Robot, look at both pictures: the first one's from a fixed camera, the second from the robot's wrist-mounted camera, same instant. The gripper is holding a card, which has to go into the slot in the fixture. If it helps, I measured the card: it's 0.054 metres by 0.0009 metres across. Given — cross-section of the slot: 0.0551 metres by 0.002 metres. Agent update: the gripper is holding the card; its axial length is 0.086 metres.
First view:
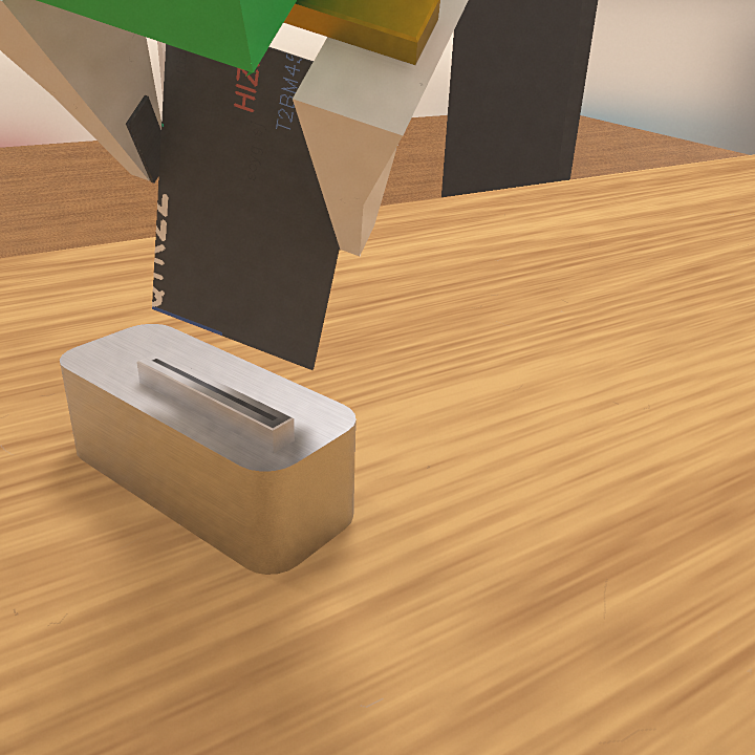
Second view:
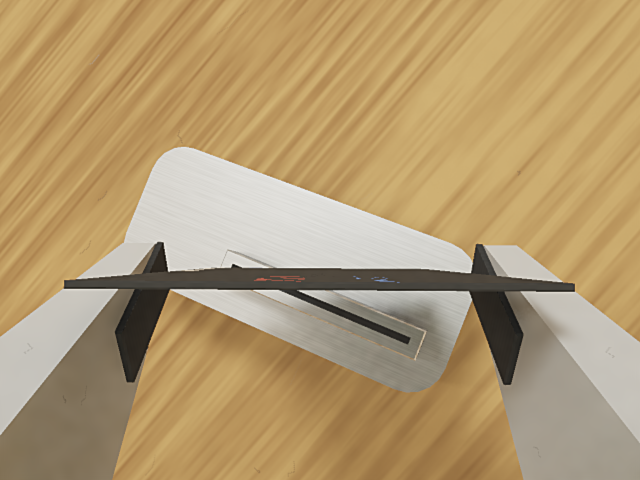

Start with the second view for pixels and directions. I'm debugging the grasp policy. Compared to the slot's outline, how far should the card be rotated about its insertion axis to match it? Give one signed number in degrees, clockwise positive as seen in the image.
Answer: 21°
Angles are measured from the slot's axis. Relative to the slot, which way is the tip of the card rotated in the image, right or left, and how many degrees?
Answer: Left, 12 degrees
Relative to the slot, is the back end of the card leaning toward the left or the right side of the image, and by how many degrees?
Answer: Toward the right side, 12 degrees
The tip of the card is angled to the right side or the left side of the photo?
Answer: It is angled to the left side.
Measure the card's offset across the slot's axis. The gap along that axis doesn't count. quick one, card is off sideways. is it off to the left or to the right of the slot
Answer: to the right
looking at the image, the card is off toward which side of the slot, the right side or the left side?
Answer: the right side
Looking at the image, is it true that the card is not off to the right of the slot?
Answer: No
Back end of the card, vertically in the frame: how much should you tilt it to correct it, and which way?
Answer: 5°, up
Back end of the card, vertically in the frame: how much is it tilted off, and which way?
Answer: 5°, down
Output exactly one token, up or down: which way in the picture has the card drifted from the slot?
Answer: up
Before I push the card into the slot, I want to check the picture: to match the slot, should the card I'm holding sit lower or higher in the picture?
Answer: lower
